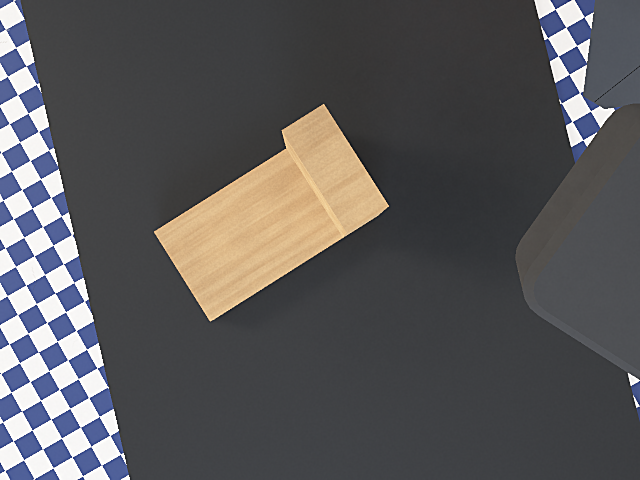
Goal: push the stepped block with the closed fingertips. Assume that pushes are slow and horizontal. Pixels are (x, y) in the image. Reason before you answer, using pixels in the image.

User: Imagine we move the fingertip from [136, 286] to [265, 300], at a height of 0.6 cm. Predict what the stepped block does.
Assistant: Center of mass: [297, 202]
Looking along the push, its line passes 4.8 cm right of the center of mass.
Pushing on the right turns it counterclockwise.
Answer: It slides, and turns counterclockwise by about 30° (seen from above).
